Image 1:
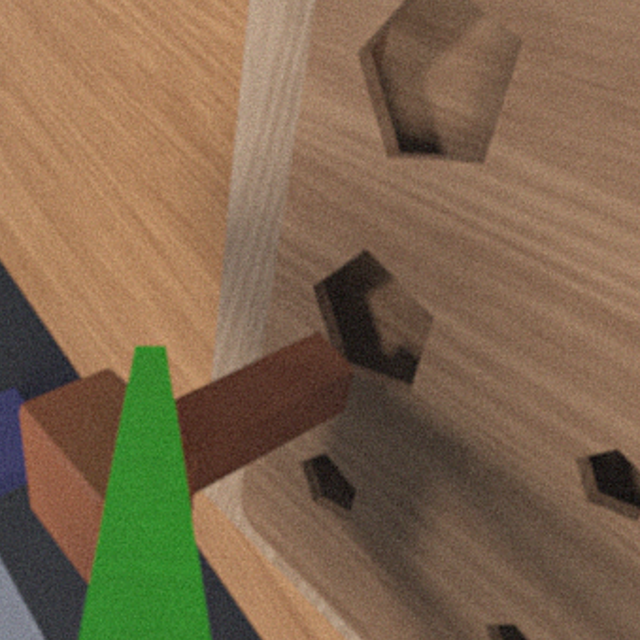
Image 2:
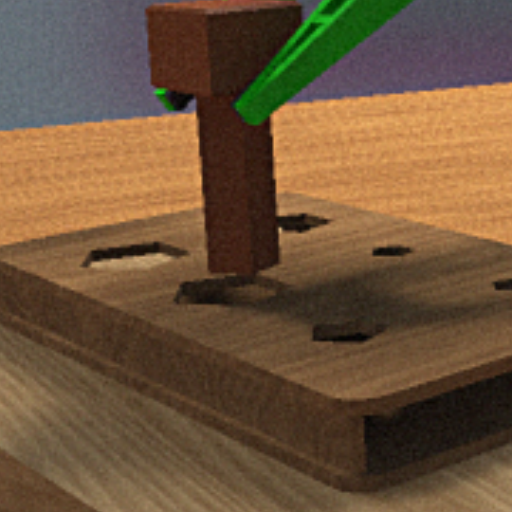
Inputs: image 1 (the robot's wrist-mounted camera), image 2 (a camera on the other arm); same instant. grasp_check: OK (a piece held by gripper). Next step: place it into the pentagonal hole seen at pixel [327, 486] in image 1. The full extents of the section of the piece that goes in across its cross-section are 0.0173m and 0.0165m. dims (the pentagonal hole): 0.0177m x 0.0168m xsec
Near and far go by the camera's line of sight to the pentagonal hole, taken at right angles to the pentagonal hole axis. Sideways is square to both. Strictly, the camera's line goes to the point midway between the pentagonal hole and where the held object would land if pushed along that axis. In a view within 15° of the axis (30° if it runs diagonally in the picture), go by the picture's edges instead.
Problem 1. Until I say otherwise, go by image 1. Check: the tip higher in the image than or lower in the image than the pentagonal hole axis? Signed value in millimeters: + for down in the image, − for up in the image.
-22

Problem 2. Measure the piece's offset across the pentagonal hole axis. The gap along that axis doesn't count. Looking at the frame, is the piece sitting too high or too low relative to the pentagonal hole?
Too high

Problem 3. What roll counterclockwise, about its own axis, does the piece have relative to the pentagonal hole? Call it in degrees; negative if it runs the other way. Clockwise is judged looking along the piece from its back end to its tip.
1.3

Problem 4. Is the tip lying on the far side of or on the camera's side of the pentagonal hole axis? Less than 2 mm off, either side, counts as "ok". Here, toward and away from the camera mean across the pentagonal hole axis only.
camera's side

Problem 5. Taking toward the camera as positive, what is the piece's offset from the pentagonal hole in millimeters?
31 mm

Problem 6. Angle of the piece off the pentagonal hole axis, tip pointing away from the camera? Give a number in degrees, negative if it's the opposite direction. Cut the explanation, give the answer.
0.0
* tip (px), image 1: [322, 371]
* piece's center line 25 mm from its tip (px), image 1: [228, 419]
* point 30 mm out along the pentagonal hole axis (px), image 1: [231, 545]
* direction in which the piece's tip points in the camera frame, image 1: [0.82, -0.34, 0.46]
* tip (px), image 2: [241, 266]
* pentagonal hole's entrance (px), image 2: [347, 331]
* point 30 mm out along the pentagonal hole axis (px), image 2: [340, 197]
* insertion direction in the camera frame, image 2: [0.03, 0.98, 0.21]
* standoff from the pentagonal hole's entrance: 8 mm
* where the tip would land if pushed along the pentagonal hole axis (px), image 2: [244, 299]
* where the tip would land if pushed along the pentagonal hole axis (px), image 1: [350, 357]
